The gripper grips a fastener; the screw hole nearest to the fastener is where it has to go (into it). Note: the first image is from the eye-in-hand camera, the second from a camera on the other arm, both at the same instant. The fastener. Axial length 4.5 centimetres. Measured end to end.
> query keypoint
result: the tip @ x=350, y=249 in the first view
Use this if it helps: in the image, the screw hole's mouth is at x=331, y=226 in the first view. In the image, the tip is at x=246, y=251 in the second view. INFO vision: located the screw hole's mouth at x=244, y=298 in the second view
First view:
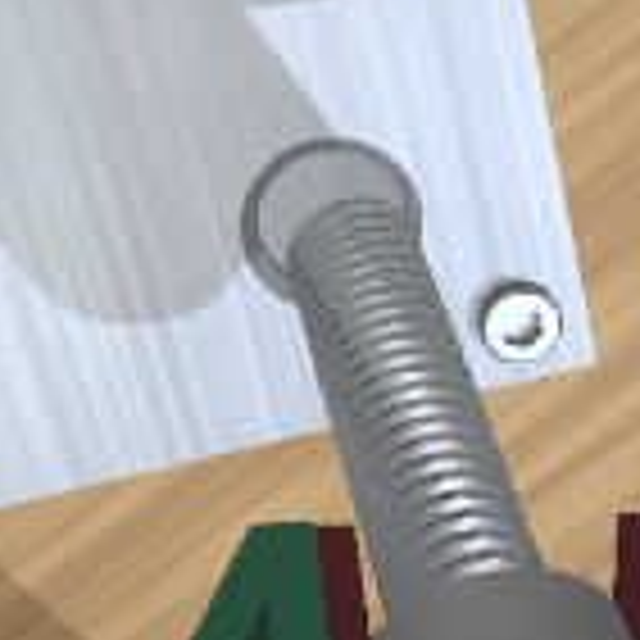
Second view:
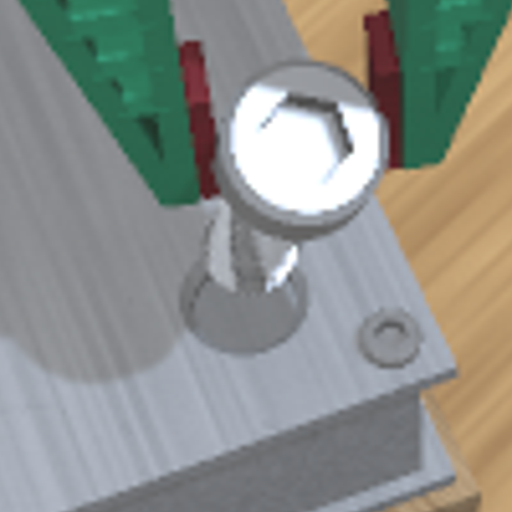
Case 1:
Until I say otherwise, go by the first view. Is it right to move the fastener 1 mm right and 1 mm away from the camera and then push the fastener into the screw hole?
Not yet. That move goes the wrong way. Swing the fastener's back end 5° left and 20° toward the camera, pivoting on its tip. Shift the fastener 1 mm left and 1 mm away from the camera. Then slide it straight in.
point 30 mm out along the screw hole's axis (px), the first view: x=357, y=378
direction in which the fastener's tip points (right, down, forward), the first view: [-0.17, -0.63, 0.76]
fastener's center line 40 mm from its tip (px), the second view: x=298, y=153
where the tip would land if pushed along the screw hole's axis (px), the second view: x=251, y=289
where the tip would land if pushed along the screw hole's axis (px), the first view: x=343, y=215
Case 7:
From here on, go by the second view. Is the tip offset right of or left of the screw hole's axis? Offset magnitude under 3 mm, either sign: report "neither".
neither
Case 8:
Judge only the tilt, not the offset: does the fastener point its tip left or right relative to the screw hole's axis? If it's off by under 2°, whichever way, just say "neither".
left
